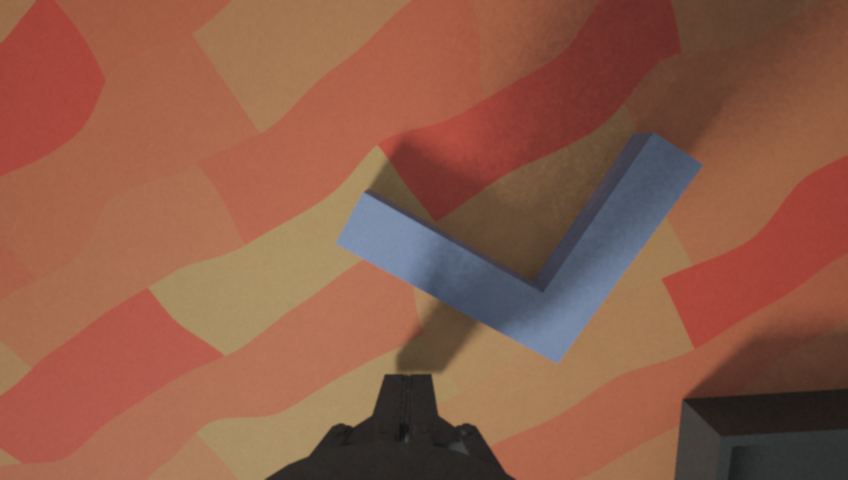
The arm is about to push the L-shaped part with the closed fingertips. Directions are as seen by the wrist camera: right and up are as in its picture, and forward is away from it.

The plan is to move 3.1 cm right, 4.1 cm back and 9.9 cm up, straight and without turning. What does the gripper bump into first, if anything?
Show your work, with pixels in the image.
Path of the gripper's tip: [408, 383] to [497, 132]
Height above the table: 0.4 cm to 2.1 cm
After 3.7 cm, a finger hits the L-shaped part at [460, 309].
Answer: The L-shaped part
